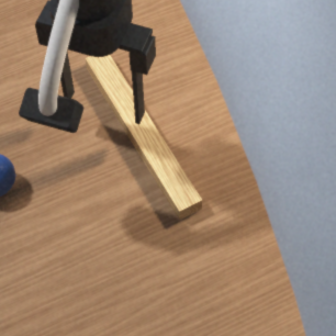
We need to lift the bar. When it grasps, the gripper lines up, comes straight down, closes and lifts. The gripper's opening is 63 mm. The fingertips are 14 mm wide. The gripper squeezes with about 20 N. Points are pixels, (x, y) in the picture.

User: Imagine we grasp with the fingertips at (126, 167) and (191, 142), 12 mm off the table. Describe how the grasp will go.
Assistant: It's held firmly, and lifts cleanly.
